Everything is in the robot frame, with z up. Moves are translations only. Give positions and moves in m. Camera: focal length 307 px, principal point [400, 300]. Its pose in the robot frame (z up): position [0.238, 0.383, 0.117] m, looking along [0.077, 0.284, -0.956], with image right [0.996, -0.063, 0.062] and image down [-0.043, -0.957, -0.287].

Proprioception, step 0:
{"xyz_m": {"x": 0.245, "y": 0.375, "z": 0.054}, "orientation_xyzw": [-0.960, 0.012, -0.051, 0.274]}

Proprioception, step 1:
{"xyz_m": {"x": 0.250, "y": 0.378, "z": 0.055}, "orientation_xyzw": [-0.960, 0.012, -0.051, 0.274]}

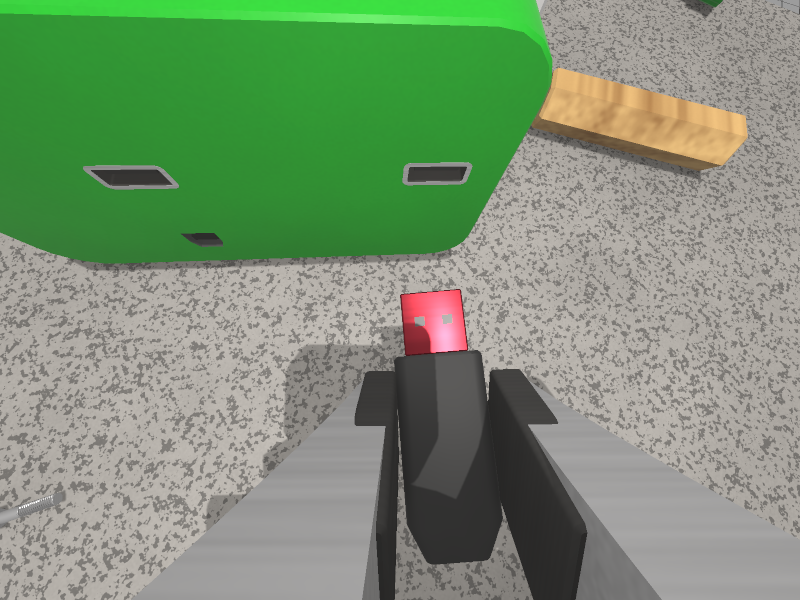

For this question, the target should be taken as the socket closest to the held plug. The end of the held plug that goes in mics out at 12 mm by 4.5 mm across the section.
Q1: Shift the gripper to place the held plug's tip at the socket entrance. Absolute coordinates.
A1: {"x": 0.253, "y": 0.404, "z": 0.059}
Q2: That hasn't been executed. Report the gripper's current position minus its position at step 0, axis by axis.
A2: {"x": 0.005, "y": 0.003, "z": 0.001}
